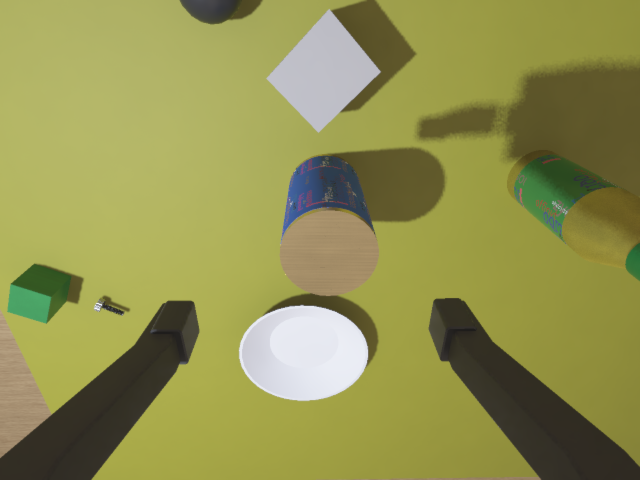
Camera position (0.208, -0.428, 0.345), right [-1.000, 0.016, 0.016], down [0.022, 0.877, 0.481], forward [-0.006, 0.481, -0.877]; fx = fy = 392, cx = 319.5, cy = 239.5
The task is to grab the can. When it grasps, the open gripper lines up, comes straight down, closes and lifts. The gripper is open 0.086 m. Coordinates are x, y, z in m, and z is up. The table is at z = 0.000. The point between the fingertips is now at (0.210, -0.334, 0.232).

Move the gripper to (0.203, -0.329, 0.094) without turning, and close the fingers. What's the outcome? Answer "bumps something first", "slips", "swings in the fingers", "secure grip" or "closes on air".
slips

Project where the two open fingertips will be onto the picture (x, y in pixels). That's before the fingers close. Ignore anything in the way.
(261, 191) and (387, 190)

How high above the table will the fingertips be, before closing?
0.094 m
